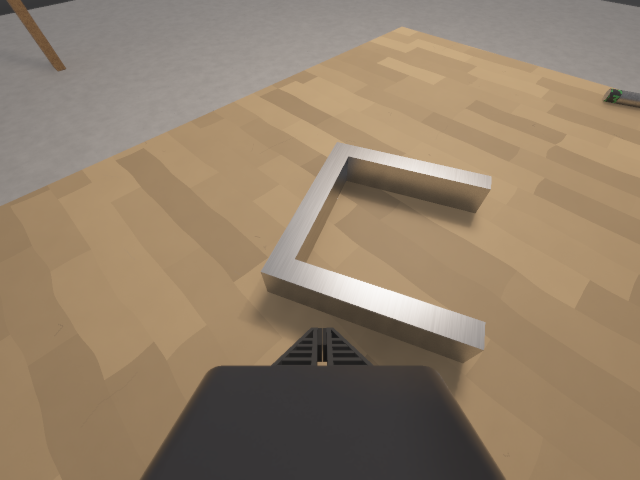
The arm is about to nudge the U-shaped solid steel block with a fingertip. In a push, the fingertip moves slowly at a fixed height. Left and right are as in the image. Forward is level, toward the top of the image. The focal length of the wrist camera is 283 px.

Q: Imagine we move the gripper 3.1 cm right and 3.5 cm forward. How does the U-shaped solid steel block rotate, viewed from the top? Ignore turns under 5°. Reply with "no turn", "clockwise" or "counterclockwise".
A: counterclockwise

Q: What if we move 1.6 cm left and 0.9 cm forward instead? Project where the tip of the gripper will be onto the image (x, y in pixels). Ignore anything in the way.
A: (296, 320)

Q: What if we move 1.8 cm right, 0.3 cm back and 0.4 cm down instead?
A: (353, 344)

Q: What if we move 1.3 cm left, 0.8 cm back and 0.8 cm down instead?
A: (299, 355)
